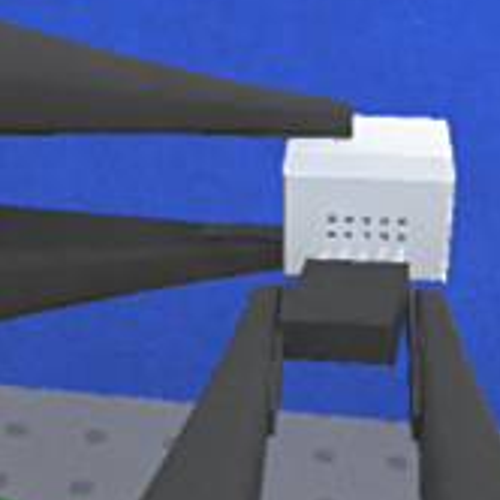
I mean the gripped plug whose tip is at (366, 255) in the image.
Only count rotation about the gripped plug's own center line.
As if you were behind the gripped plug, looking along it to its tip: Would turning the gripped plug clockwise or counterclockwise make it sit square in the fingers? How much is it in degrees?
clockwise, 5 degrees

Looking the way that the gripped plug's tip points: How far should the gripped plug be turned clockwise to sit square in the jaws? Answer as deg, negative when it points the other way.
+5
